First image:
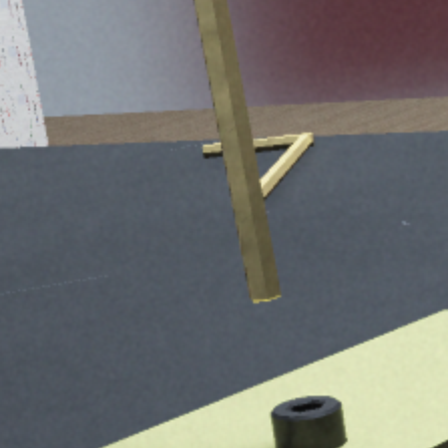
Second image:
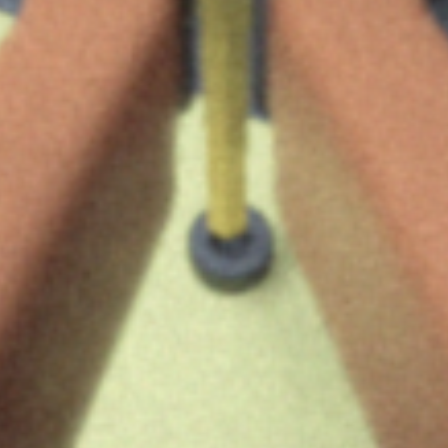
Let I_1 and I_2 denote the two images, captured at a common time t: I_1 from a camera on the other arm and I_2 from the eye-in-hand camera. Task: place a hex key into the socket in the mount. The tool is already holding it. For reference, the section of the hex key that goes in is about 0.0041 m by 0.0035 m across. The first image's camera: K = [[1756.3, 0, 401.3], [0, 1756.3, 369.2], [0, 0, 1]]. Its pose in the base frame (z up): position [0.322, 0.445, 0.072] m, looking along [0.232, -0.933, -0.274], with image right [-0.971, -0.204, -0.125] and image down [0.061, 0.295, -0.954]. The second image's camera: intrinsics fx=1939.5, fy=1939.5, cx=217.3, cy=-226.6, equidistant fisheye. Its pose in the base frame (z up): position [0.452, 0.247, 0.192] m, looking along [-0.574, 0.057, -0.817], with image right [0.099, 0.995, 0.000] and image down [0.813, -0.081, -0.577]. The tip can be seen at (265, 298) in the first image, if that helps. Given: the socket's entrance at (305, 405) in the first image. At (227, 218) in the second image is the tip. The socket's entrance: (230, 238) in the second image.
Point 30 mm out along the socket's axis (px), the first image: (268, 154)
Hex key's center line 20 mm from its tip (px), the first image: (234, 128)
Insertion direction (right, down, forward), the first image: [0.13, 0.95, 0.27]
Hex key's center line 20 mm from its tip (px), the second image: (226, 136)
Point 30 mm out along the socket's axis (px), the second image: (232, 109)
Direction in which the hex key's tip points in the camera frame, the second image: [0.01, 0.54, 0.84]
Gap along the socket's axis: 0.0132 m
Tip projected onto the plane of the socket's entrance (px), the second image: (226, 268)
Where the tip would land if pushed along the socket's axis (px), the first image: (282, 405)

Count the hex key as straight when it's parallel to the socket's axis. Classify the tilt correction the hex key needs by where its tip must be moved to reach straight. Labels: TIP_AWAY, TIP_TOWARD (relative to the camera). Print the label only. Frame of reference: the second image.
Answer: TIP_TOWARD

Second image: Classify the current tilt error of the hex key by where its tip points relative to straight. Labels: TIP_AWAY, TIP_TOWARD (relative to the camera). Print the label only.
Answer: TIP_AWAY

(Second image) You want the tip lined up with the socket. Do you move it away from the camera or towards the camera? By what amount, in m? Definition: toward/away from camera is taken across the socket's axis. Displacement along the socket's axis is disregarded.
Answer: Away, 0.0032 m

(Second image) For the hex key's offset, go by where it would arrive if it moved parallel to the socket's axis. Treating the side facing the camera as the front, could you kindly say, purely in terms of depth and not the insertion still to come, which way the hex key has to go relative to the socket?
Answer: Toward the back

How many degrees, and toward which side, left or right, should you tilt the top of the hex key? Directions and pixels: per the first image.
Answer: 1.9 degrees, right

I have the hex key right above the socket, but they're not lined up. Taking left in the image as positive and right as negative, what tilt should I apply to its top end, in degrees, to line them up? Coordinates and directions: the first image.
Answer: -1.9°
